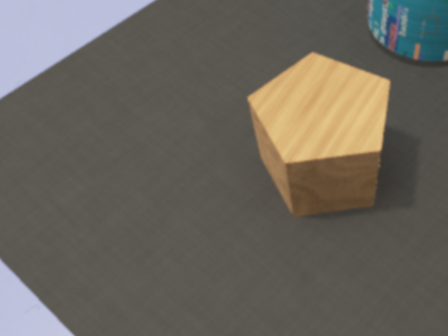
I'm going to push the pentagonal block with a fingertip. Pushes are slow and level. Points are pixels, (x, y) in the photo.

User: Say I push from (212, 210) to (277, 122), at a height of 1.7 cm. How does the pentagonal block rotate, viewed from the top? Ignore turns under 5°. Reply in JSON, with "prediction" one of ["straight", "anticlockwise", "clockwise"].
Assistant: {"prediction": "clockwise"}
